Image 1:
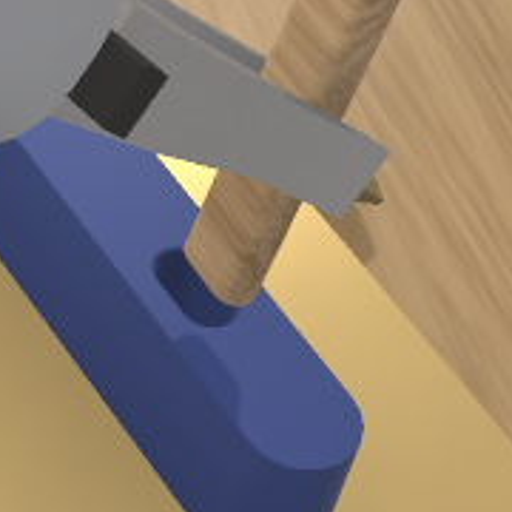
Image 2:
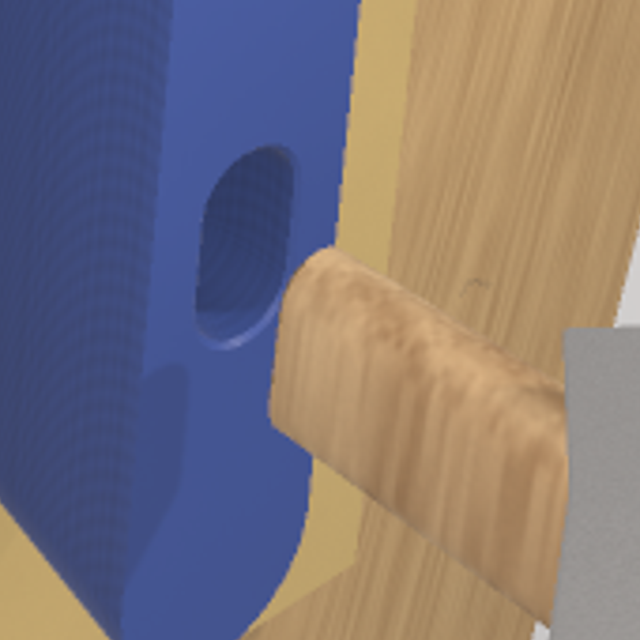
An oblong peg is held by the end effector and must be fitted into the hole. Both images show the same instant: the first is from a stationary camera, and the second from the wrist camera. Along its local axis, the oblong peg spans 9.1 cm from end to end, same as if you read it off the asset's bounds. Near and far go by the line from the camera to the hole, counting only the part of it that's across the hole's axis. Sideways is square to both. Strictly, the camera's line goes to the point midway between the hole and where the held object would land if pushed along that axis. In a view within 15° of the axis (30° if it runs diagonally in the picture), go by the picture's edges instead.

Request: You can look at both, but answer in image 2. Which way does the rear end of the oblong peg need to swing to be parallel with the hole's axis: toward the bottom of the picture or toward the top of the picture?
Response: Down
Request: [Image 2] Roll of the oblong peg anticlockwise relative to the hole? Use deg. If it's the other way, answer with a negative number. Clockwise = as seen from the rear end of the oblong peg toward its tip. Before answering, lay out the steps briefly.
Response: Across its tip, its midline runs from (292, 409) to (311, 255)
Matched to the hole, that would run from (293, 408) to (310, 256)
So it's rolled about 1° clockwise
=> -1
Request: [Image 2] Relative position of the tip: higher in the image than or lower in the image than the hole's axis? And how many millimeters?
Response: Lower, 2.9 mm
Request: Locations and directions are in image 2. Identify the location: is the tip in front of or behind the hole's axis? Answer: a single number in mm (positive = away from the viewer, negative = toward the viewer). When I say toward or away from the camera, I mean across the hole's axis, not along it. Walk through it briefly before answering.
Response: Image 2: tip at (302, 333), hole at (249, 247)
Image 1: tip at (218, 273), hole at (196, 286)
Let g be the gap along the axis, d the offset away from image 2's camera, and s the offset downward in image 2
s ≈ 2.9 mm
In image 2 it looks 8.6 mm out along the axis: 0.76 g + 0.65 d - 0.01 s = 8.6
In image 1 it looks 3.2 mm across the axis (right is positive): 1.0 d + 0.02 s = 3.2
Solving: g = 8.7 mm, d = 3.1 mm
=> 3.1
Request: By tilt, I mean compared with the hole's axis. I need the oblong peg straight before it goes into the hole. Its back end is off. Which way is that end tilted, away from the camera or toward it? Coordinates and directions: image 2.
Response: Away from the camera.
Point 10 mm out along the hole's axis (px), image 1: (206, 253)
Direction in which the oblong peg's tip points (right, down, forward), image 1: [-0.15, 0.65, 0.75]
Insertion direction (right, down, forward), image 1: [-0.03, 0.62, 0.78]
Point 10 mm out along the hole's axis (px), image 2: (314, 299)
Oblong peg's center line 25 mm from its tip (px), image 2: (519, 479)
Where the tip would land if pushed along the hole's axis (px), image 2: (246, 287)
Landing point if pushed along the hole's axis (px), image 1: (209, 302)
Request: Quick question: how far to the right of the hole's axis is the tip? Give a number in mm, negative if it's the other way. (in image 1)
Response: 3.2
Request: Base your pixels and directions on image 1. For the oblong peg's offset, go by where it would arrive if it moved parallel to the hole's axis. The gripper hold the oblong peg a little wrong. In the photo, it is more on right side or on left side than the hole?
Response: Right side
